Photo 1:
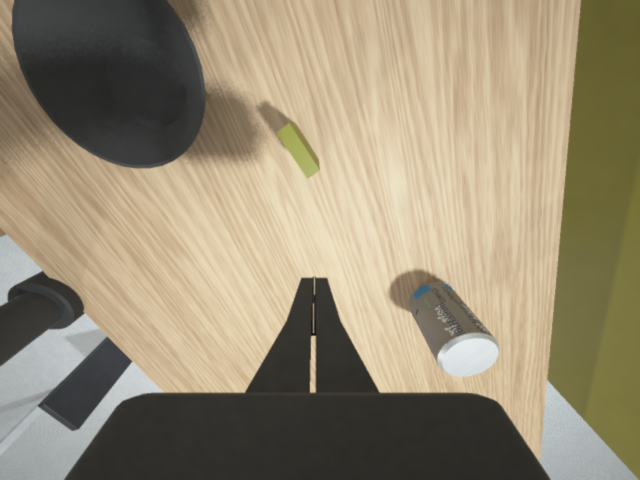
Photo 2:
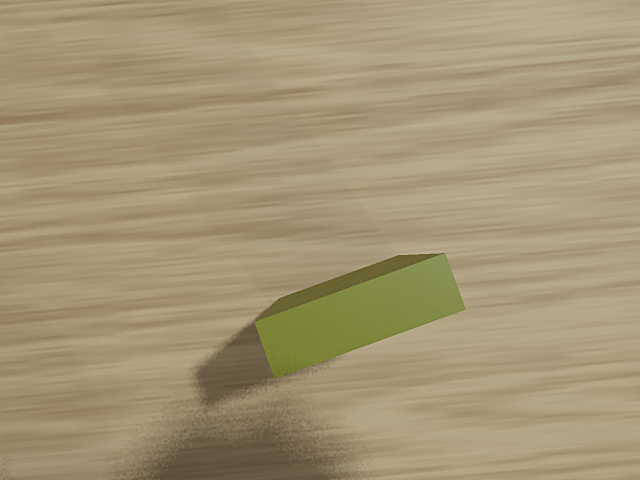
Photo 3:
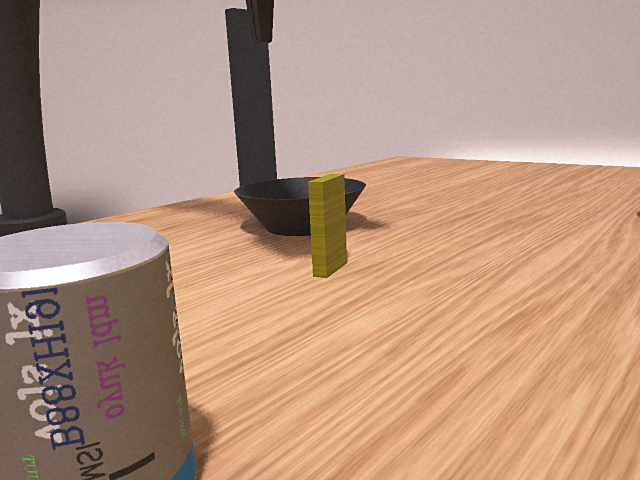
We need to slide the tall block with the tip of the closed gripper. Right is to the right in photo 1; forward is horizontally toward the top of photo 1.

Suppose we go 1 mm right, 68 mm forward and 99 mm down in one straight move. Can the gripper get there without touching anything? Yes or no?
Yes
